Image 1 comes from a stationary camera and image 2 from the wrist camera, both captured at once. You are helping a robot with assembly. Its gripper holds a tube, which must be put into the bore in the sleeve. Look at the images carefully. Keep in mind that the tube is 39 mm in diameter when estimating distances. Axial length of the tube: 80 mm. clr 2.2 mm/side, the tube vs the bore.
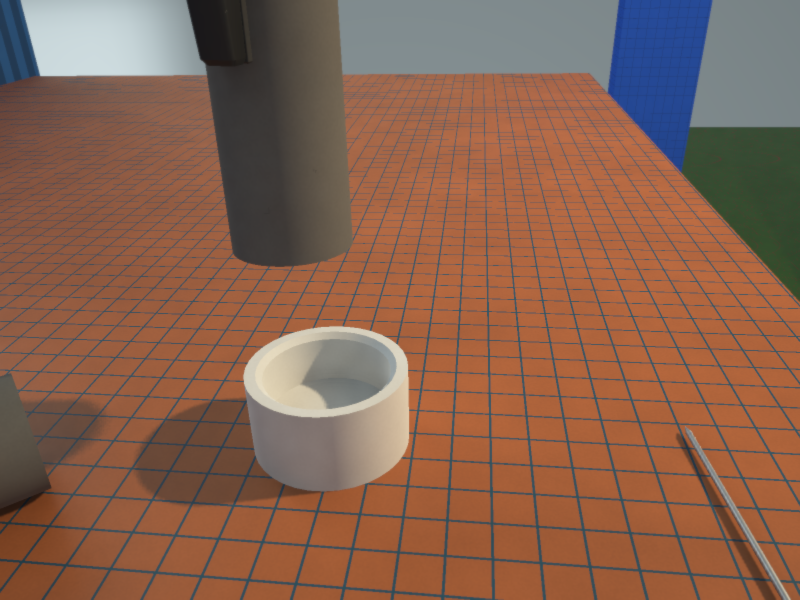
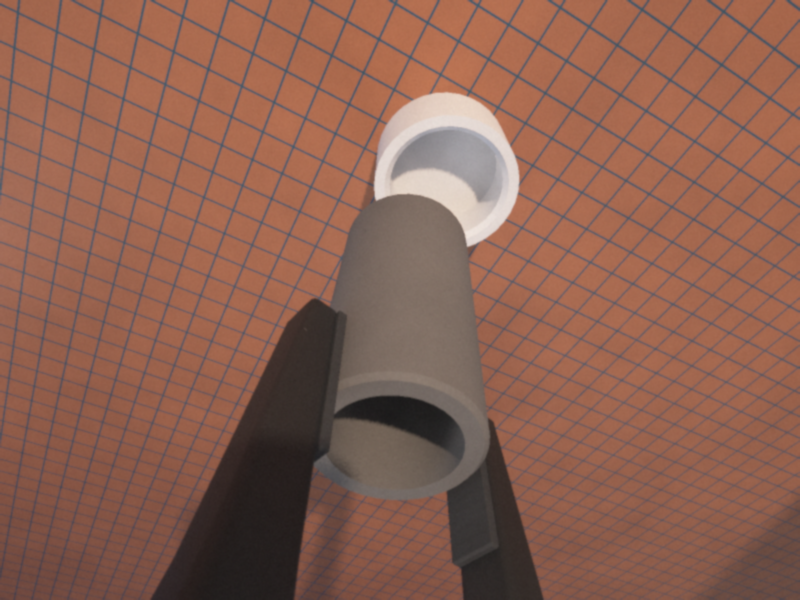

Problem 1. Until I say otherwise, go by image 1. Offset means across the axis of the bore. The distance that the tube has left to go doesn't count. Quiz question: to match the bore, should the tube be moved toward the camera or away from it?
Toward it
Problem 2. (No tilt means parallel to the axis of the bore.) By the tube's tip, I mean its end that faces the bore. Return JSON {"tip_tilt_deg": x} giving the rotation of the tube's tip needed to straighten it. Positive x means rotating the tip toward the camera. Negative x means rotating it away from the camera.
{"tip_tilt_deg": -3}
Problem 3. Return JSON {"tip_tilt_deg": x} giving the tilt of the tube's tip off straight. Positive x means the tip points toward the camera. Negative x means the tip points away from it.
{"tip_tilt_deg": 3}
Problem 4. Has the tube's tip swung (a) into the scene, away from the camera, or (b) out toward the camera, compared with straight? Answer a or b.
b
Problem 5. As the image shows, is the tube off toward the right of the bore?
No
